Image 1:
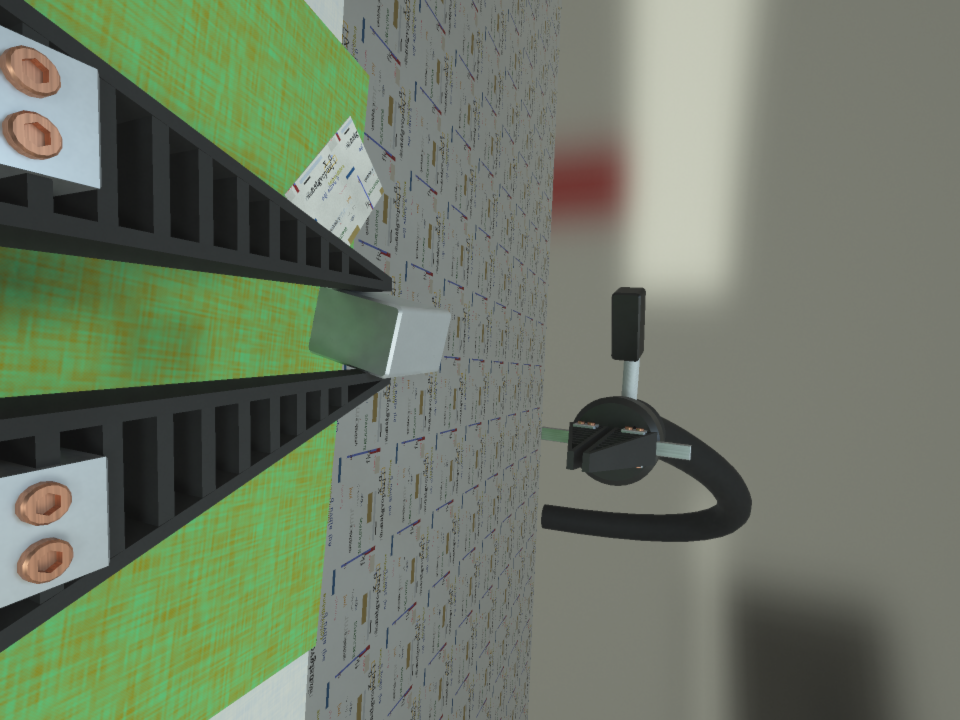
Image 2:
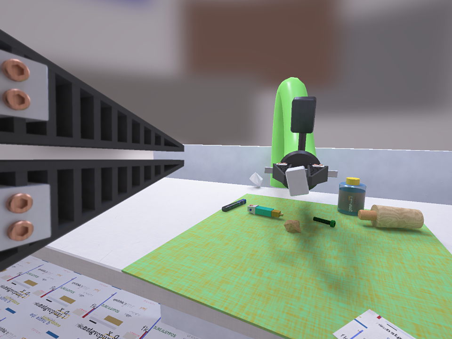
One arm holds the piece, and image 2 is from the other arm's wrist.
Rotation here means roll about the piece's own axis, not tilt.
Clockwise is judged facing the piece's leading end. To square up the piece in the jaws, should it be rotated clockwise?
yes

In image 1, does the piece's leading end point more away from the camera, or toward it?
away
